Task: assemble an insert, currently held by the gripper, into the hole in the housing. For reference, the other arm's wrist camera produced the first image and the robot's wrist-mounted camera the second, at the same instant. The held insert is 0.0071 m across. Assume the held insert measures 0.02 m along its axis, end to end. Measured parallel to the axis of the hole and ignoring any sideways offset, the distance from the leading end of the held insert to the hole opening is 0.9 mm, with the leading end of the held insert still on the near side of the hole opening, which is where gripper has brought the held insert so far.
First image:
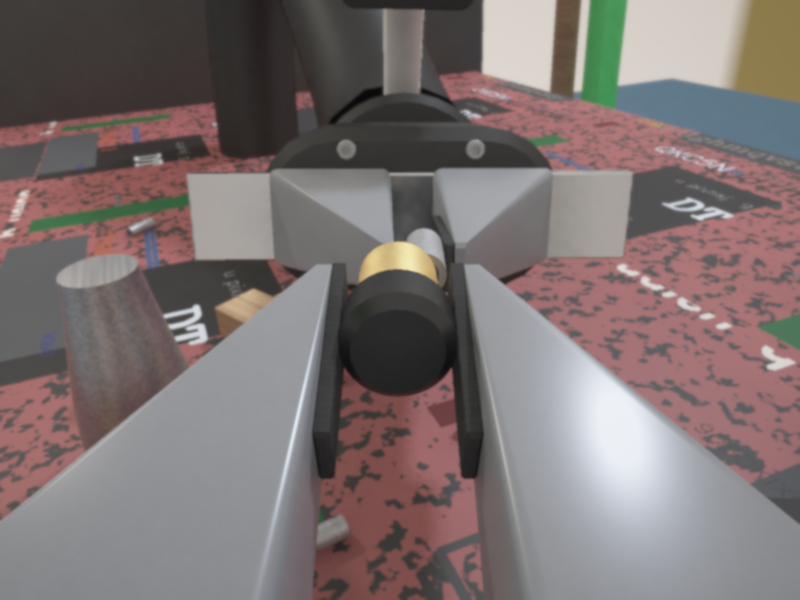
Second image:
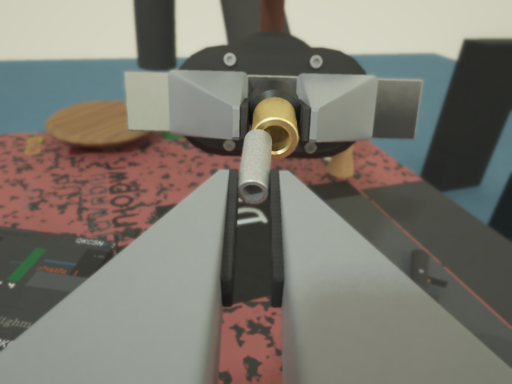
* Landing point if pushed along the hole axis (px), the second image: (258, 139)
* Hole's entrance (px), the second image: (274, 139)
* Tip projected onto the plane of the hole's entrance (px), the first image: (424, 277)
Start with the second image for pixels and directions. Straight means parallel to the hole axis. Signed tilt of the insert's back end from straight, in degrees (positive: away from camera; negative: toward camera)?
+7°
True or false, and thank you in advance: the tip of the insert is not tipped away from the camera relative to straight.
True
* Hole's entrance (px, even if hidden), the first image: (397, 276)
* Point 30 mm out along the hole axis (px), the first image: (397, 219)
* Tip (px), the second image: (258, 141)
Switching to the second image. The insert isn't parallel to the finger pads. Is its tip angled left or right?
Right
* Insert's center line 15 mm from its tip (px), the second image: (254, 179)
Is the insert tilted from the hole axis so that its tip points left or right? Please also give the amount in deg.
Right, 2°
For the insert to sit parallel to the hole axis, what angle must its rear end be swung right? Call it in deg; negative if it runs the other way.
2
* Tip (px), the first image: (424, 275)
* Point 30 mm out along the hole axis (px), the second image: (276, 212)
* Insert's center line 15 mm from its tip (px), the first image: (423, 252)
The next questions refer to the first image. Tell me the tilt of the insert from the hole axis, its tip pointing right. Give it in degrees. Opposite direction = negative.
-2
